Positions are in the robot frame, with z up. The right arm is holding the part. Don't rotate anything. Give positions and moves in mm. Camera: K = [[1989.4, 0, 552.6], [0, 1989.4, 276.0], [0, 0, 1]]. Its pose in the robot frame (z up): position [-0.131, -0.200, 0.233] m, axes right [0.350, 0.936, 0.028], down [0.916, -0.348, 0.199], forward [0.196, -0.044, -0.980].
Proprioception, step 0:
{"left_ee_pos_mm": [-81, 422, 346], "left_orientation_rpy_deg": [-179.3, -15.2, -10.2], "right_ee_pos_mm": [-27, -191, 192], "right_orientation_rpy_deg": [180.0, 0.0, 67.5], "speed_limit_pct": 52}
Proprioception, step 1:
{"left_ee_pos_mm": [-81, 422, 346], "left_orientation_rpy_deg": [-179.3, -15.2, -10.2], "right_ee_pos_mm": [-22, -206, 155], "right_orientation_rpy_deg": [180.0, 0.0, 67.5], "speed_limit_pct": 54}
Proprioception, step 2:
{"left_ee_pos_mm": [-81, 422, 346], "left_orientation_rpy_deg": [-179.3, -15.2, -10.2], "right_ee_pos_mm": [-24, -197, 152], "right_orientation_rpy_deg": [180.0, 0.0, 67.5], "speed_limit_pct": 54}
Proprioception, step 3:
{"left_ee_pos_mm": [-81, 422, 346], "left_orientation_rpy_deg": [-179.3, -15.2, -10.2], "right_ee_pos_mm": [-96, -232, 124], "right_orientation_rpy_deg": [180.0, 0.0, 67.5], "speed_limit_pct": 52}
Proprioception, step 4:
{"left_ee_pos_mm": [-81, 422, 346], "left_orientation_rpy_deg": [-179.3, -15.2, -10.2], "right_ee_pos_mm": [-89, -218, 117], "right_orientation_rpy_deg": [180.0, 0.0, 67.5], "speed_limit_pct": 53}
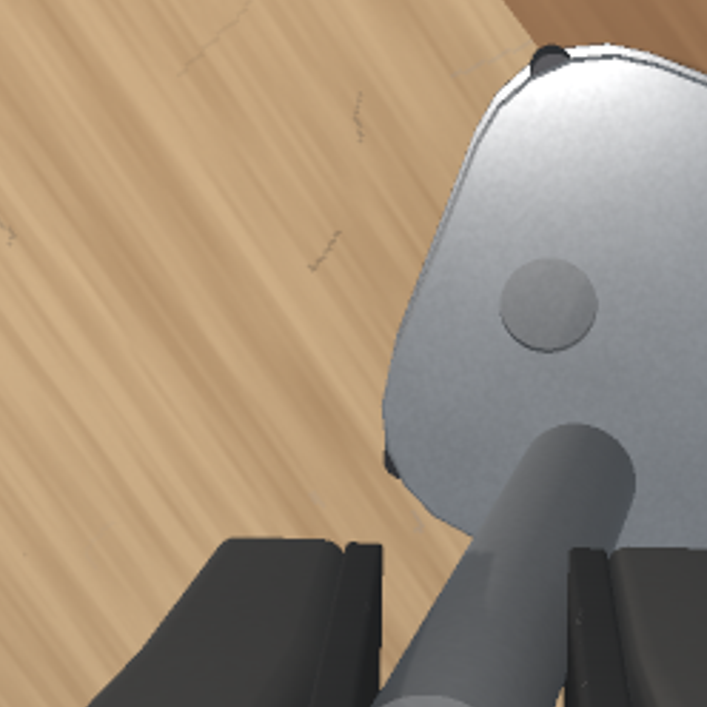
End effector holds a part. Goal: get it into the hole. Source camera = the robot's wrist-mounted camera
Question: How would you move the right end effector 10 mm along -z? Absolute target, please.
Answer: [-89, -218, 107]

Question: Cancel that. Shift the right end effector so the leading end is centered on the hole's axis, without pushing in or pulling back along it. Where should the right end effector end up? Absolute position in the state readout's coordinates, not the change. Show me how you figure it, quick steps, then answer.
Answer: Now at [-89, -218, 117]
Move by [0, -1, 0]
x: -89 + 0 = -89
y: -218 - 1 = -219
z: 117 + 0 = 117
Answer: [-89, -219, 117]
